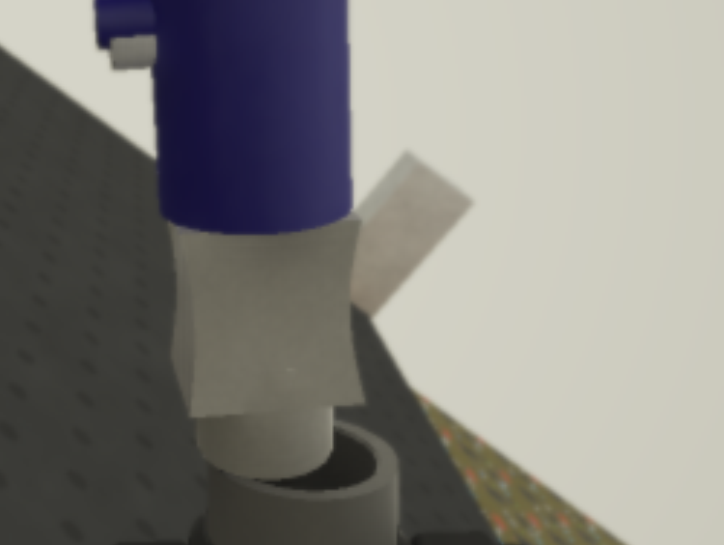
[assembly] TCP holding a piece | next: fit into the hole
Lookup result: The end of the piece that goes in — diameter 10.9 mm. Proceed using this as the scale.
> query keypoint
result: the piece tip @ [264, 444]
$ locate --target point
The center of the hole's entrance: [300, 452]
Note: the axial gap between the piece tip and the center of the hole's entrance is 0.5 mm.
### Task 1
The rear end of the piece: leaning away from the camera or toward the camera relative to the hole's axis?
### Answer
Toward
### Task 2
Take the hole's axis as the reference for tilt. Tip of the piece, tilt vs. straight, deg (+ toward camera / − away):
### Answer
-3.8°
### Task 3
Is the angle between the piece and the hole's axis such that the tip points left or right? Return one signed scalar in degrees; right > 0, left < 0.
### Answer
2.0
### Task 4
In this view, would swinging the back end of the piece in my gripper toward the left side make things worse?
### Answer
Yes
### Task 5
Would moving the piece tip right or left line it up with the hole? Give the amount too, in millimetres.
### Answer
Right, 2.9 mm
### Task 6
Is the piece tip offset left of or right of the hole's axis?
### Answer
Left
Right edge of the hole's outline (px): [376, 458]
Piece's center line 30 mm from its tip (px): [249, 80]
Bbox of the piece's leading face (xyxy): [199, 414, 329, 479]
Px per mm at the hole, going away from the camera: 5.6
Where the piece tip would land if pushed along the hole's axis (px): [264, 451]
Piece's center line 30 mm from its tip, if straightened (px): [263, 76]
